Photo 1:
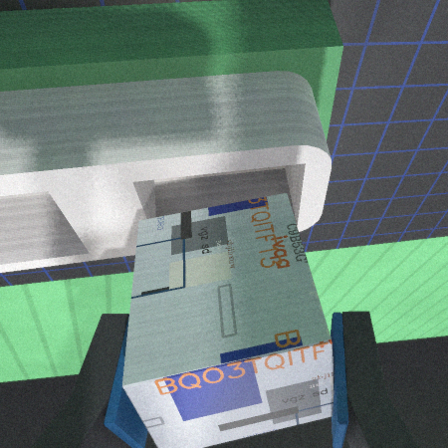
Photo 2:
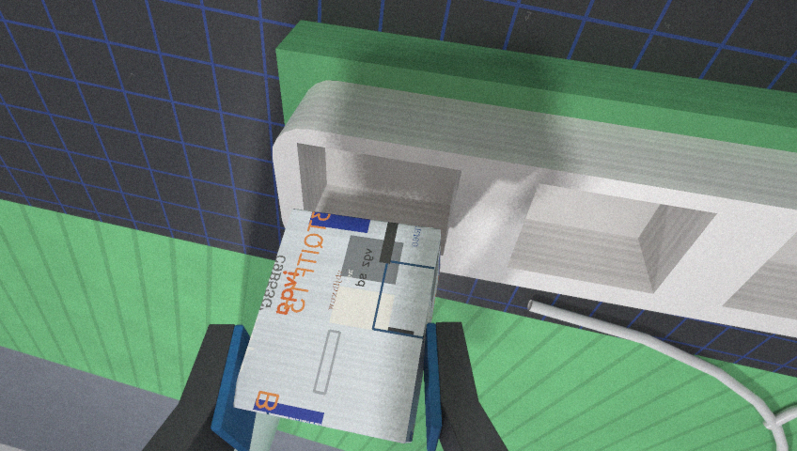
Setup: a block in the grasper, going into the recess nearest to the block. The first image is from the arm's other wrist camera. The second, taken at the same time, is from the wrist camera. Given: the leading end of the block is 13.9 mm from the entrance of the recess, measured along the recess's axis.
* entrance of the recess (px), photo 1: (225, 207)
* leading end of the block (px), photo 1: (223, 244)
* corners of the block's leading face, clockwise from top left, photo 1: (139, 219), (286, 192), (295, 265), (166, 292)
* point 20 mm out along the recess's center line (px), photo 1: (232, 264)
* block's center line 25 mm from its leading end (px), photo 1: (231, 309)
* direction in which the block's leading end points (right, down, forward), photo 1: [-0.20, -0.60, 0.77]
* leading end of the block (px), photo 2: (371, 239)
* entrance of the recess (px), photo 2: (375, 203)
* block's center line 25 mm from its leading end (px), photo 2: (352, 323)
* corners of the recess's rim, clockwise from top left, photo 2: (296, 142), (461, 170), (443, 255), (305, 230)
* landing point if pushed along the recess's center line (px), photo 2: (381, 208)
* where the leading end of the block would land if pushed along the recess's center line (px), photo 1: (219, 205)
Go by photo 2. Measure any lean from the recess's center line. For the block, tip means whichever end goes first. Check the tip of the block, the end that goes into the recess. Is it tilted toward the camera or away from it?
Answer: Toward the camera
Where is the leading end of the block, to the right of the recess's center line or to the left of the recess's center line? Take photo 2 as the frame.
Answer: right
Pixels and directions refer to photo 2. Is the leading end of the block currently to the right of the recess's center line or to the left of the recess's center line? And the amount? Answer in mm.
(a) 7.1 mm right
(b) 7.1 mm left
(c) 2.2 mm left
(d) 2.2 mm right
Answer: d
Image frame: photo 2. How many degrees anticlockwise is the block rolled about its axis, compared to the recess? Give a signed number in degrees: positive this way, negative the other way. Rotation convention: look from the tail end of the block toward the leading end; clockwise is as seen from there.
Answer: +5
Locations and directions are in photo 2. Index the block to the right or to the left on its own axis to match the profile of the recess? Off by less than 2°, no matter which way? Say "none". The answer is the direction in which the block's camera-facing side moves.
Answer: right
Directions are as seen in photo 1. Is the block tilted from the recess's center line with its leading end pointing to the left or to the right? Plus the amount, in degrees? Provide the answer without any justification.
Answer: 0°
